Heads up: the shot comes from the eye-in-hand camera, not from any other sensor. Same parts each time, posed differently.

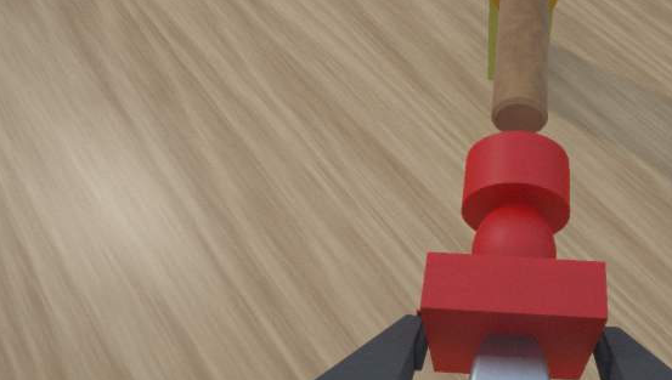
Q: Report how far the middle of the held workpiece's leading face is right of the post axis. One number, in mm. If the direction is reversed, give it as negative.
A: 0.0

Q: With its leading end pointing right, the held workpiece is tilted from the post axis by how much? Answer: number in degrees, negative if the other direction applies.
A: 0

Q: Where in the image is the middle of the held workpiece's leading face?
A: (517, 164)

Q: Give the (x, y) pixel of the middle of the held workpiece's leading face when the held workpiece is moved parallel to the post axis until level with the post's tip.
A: (519, 120)

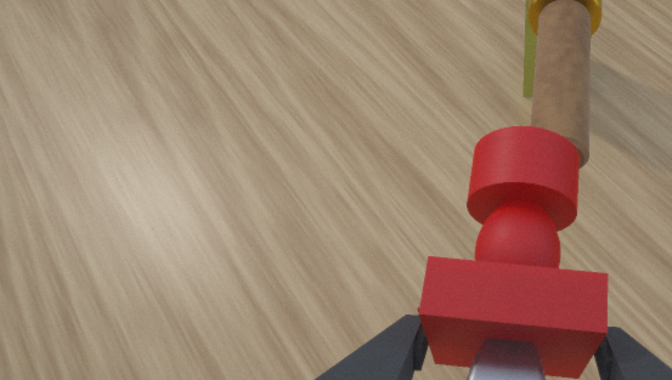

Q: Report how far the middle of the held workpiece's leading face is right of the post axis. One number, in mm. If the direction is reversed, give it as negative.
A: -7.6

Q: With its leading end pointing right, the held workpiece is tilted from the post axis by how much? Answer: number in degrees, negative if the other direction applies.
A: 1

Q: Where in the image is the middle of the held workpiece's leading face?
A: (526, 157)

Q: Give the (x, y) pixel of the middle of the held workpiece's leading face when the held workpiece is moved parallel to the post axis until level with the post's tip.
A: (526, 153)

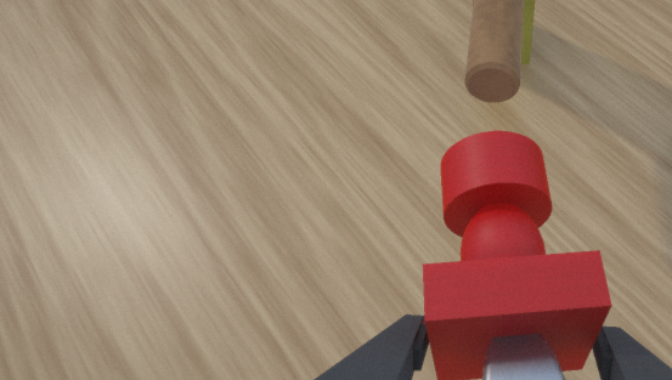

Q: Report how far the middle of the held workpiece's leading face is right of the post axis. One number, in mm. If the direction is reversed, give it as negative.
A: 1.4

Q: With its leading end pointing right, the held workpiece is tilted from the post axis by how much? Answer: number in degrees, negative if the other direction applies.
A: -9

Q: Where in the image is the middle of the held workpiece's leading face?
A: (491, 164)

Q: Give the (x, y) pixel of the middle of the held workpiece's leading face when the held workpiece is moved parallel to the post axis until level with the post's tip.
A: (497, 91)

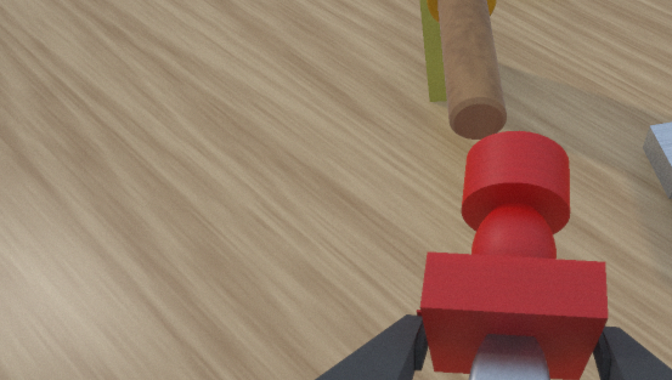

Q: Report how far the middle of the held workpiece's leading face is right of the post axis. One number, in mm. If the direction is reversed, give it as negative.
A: 7.8

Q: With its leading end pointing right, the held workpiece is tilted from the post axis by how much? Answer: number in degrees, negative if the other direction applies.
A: 10

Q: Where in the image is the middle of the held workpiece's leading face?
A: (517, 164)

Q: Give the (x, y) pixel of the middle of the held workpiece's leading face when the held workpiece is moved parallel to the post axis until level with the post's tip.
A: (511, 129)

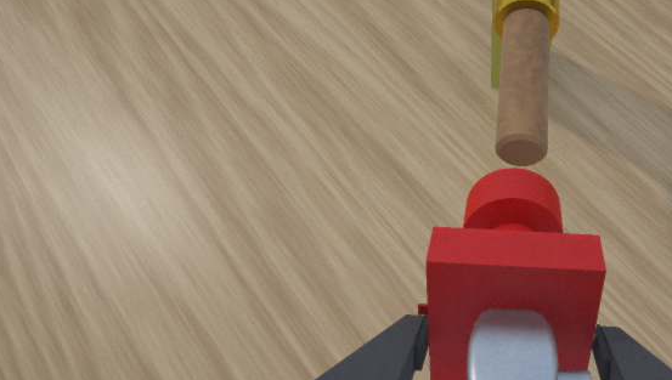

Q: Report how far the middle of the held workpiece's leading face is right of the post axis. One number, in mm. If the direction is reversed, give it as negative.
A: -1.6

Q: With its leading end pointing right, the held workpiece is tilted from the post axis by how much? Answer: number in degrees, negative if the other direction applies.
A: -1

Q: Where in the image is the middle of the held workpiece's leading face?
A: (513, 208)

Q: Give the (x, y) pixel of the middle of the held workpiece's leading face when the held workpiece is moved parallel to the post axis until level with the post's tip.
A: (515, 157)

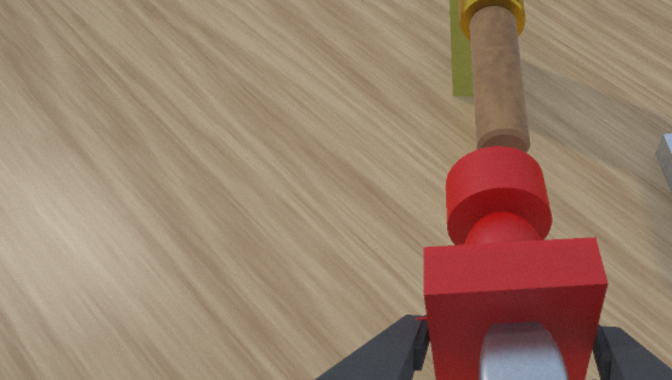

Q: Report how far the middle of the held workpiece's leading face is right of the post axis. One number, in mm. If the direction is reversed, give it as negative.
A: -3.1

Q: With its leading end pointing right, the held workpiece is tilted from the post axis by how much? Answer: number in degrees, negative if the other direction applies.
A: -2

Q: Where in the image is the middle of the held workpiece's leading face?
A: (494, 183)

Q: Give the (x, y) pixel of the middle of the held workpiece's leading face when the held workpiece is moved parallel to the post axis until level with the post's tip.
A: (491, 143)

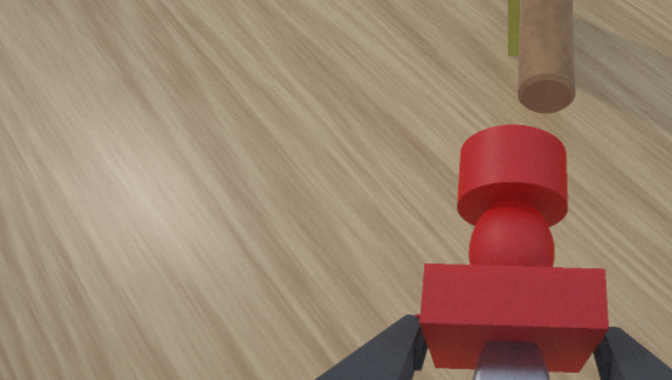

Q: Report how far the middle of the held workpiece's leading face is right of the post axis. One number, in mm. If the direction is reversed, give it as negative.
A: -7.8

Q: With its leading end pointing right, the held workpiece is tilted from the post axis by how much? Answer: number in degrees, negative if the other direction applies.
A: -1

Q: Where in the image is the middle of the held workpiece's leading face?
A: (513, 155)

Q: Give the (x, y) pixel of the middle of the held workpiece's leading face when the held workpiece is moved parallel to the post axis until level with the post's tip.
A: (515, 97)

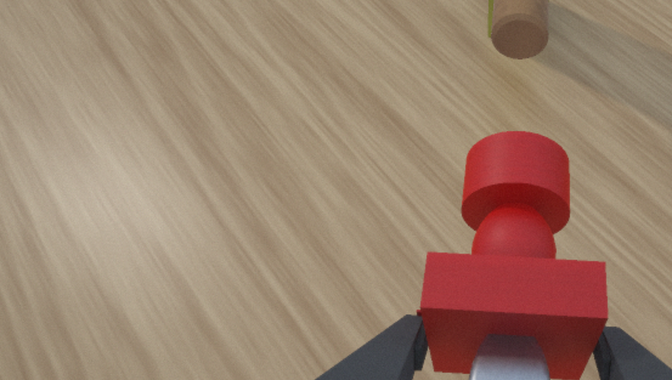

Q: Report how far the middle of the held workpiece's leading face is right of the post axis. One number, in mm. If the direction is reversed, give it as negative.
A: 0.8

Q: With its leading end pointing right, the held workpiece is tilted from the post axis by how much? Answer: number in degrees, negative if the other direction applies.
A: 0

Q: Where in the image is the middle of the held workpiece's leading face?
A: (517, 164)

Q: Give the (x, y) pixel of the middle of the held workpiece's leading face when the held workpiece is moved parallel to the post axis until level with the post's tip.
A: (521, 75)
